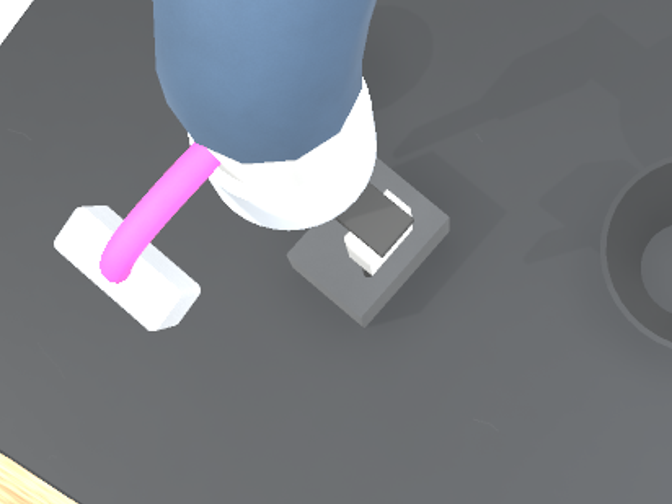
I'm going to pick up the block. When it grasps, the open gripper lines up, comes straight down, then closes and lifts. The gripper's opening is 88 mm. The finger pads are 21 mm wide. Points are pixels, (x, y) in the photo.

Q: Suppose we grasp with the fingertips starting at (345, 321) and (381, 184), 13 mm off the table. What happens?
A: A finger hits the block on the way in.
